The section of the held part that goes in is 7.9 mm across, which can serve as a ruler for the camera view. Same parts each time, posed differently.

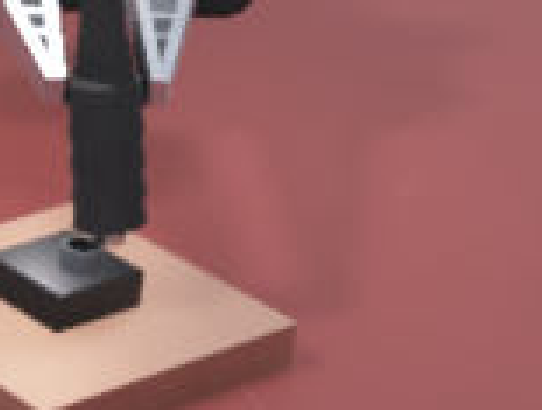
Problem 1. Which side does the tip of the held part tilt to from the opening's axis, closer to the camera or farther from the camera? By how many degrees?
5 degrees closer

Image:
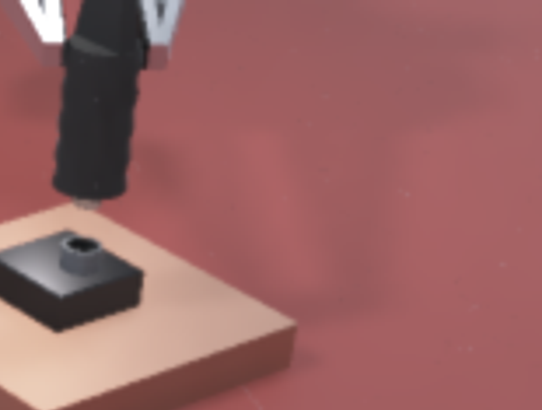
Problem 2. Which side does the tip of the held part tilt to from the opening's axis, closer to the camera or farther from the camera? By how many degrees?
0 degrees

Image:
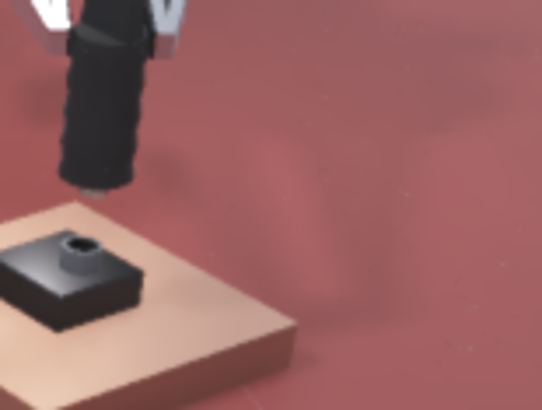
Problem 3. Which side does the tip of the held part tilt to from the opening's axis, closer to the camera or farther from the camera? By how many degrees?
2 degrees farther

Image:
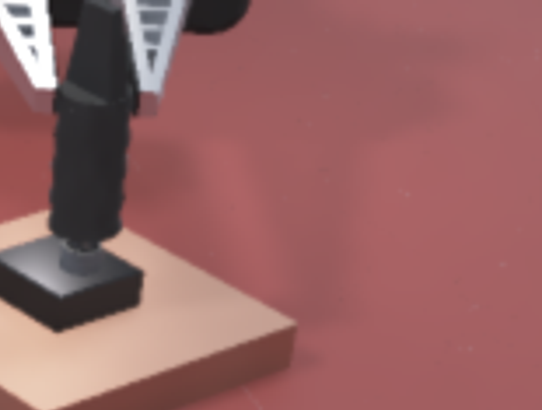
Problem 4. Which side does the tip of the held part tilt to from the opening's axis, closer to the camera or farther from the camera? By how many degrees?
3 degrees farther
